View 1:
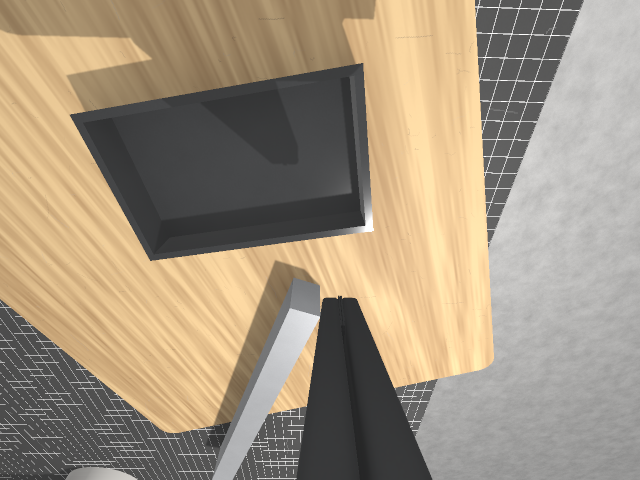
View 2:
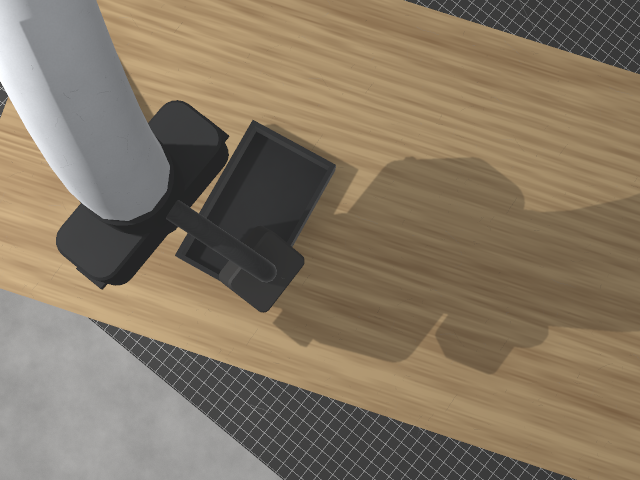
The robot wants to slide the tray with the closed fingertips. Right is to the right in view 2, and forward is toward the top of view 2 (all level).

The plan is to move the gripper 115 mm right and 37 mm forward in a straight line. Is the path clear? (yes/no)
yes
